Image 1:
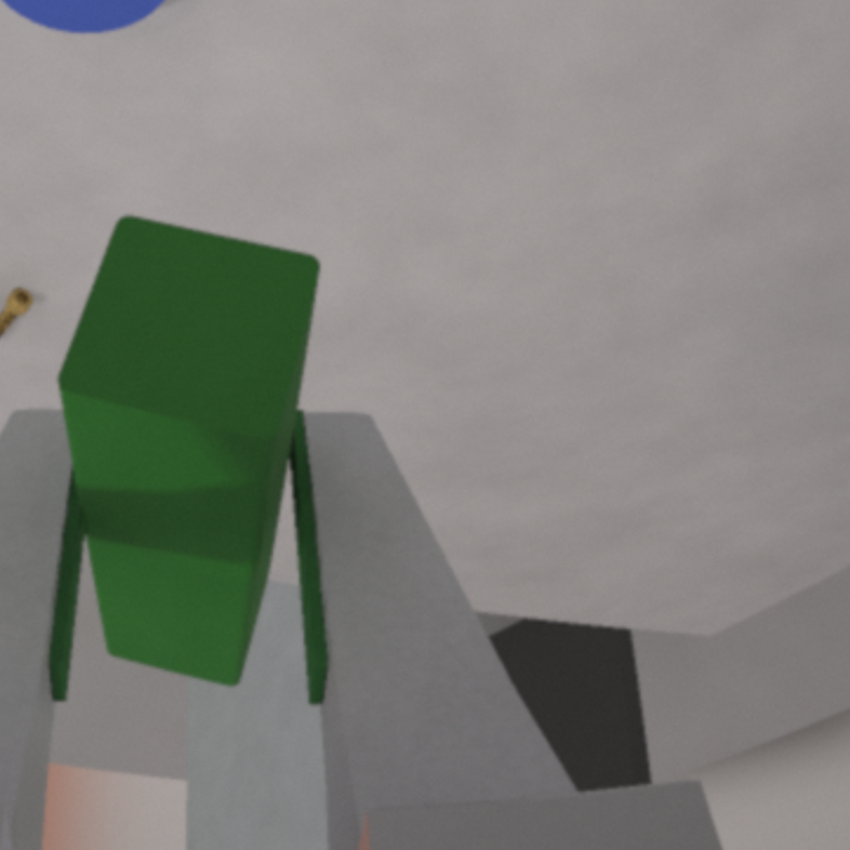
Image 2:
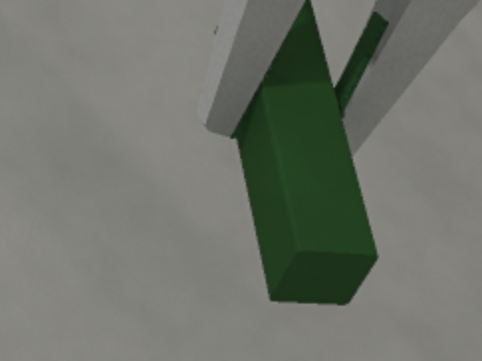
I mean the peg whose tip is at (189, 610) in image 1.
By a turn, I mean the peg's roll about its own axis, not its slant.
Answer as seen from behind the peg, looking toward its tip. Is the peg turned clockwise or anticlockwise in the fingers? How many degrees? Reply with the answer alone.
Clockwise, 14°
